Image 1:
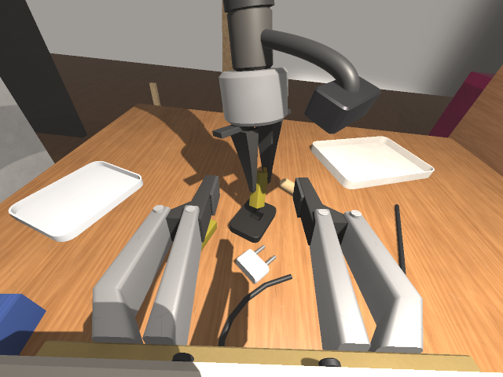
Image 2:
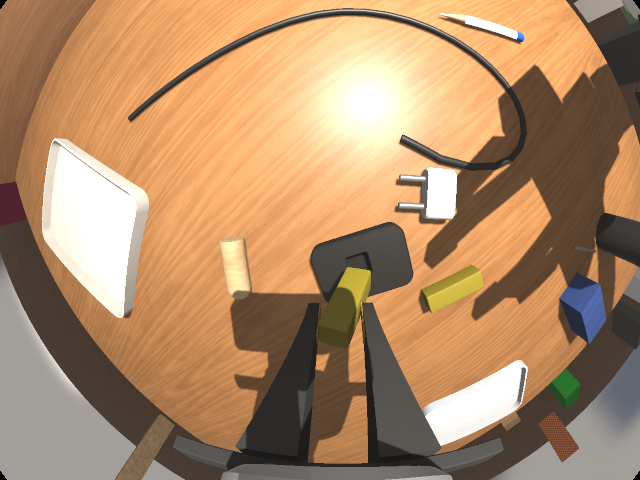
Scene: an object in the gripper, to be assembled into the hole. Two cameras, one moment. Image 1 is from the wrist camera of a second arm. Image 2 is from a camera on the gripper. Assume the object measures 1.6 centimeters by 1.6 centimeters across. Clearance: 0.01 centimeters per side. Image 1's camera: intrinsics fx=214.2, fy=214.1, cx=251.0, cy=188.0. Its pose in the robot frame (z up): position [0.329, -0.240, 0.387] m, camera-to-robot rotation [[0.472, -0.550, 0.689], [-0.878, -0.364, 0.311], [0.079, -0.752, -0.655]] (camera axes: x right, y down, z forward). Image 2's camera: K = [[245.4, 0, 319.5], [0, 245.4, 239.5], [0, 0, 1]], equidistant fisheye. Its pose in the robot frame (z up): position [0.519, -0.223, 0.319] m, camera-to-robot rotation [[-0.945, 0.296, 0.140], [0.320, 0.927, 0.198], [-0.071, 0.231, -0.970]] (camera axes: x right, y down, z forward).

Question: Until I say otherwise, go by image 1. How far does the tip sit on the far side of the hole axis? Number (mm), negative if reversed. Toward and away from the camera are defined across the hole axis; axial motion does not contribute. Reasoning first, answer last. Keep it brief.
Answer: Image 1: tip at (256, 206), hole at (256, 214)
Image 2: tip at (358, 277), hole at (359, 265)
Let g be the gap along the axis, d the offset away from image 1's camera, and s the offset to the right in image 1
s ≈ -1.6 mm
In image 1 it looks 12.0 mm out along the axis: 0.67 g + 0.74 d = 12.0
In image 2 it looks -2.0 mm across the axis (right is positive): -0.91 d - 0.42 s = -2.0
Solving: g = 14.7 mm, d = 2.9 mm
Final answer: 2.9
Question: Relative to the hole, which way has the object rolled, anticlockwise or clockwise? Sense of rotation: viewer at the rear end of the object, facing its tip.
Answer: Clockwise
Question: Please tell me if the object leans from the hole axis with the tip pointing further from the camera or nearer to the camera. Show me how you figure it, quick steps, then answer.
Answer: If it were straight, the object would be seen about 45° from end-on
It's seen about 71° from end-on
Its rear end leans 71 - 45 = 26° further from the camera, so its tip points nearer to the camera
Final answer: Nearer
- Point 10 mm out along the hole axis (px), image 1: (257, 210)
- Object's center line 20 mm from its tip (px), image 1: (258, 192)
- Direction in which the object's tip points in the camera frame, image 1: [-0.09, 0.96, 0.25]
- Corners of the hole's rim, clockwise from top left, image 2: (344, 258), (367, 251), (373, 272), (351, 279)
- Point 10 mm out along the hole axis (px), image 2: (360, 270)
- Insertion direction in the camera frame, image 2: [0.07, -0.23, 0.97]
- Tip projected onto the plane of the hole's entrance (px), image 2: (357, 269)
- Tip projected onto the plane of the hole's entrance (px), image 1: (255, 213)
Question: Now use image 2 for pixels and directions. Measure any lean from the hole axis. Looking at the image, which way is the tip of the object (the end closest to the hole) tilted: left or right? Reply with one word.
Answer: right
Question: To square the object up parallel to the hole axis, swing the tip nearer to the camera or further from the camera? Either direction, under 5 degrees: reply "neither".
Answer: Further
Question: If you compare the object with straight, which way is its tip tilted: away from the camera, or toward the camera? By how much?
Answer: Toward the camera, 14 degrees
